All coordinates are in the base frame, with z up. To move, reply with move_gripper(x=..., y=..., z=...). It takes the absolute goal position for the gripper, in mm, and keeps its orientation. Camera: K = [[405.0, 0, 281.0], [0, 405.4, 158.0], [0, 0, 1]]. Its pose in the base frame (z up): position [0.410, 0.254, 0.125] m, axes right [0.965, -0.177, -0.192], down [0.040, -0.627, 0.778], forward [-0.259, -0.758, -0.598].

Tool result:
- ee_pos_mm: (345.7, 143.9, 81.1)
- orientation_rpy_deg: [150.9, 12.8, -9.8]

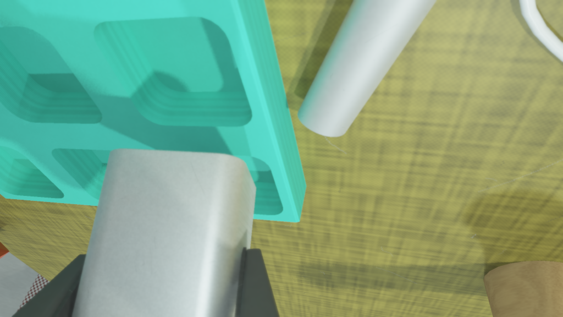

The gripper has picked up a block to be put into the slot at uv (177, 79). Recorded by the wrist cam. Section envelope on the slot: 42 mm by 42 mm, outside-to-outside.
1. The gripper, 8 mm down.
move_gripper(x=345.7, y=143.9, z=73.1)
